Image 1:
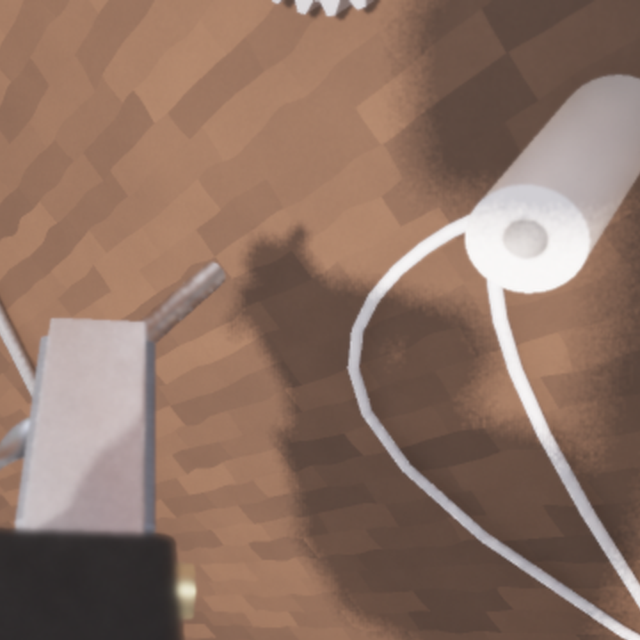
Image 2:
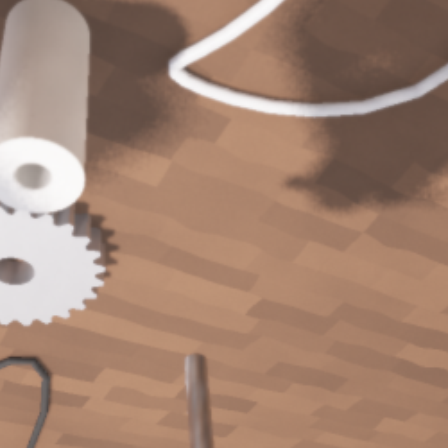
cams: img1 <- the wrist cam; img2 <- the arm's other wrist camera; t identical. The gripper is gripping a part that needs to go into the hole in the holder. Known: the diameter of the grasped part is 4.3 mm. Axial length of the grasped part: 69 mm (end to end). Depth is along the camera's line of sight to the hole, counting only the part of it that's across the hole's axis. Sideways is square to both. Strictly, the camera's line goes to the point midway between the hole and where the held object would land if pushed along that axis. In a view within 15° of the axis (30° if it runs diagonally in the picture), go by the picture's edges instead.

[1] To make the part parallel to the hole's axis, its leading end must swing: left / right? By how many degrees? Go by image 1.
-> 0 degrees

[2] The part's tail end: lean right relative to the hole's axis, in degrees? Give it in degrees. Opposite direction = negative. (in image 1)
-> 0

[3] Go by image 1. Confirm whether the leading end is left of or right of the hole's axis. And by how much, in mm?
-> 29.8 mm left

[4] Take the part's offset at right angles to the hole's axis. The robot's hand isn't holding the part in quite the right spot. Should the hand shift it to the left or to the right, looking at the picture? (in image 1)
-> It should shift it to the right.

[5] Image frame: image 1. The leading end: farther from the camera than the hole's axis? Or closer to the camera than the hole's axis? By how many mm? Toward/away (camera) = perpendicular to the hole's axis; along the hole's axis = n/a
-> 33.1 mm farther

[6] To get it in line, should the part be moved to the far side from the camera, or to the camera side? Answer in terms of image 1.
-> To the camera side, 33.1 mm.

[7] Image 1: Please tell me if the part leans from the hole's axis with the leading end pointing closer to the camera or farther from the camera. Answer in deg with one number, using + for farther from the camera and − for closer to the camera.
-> 0
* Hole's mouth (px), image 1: x=524, y=240
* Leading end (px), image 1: x=215, y=272
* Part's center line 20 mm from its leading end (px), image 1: x=142, y=336
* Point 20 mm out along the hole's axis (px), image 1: x=467, y=316
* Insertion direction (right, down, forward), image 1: [0.60, -0.60, 0.53]
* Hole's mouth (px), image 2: x=33, y=177
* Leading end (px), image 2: x=195, y=358
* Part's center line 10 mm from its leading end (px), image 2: x=198, y=402
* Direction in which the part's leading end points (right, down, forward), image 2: [-0.10, -0.78, 0.61]
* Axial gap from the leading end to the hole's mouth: 12.2 mm
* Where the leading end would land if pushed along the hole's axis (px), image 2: x=191, y=308
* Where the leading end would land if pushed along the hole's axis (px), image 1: x=254, y=238
